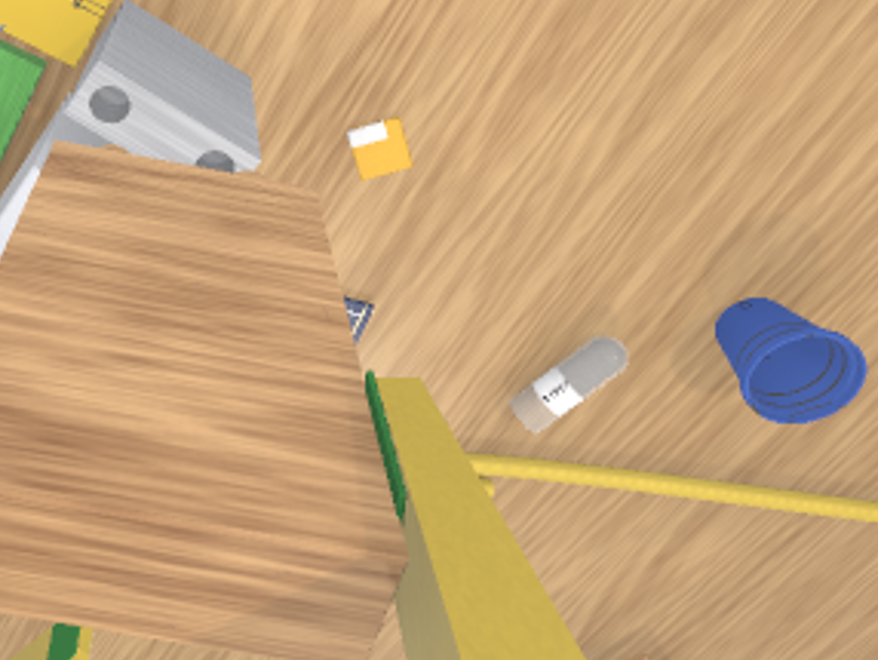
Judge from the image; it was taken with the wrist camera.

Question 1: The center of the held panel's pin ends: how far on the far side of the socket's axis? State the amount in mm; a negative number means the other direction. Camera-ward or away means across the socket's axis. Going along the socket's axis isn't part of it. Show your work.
Tip at [180, 174], socket at [162, 137]
Gap along the axis ≈ 14.5 mm
Pushed straight in, it lands at [183, 140]
Its miss has a component of 0.9 px farther from the camera
Scale that way ≈ 3.98 px/mm
Offset = 0.9 / 3.98 = 0.2 mm
So: 0.2

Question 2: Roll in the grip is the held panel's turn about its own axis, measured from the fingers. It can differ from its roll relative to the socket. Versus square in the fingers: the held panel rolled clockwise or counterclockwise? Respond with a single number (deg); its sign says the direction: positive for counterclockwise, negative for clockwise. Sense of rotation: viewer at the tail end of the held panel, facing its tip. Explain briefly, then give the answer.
Across its tip, its midline runs from [93, 157] to [267, 190]
Square in the fingers, that would run from [92, 173] to [269, 174]
So it's rolled about 11° clockwise
So: -11

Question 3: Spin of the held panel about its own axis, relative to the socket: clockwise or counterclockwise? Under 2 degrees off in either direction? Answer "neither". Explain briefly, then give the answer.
Across its tip, its midline runs from [93, 157] to [267, 190]
Matched to the socket, that would run from [105, 128] to [253, 217]
So it's rolled about 23° counterclockwise
So: counterclockwise
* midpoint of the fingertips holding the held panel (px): [159, 409]
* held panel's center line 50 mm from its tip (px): [162, 364]
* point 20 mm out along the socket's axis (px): [155, 184]
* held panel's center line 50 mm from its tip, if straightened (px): [162, 364]
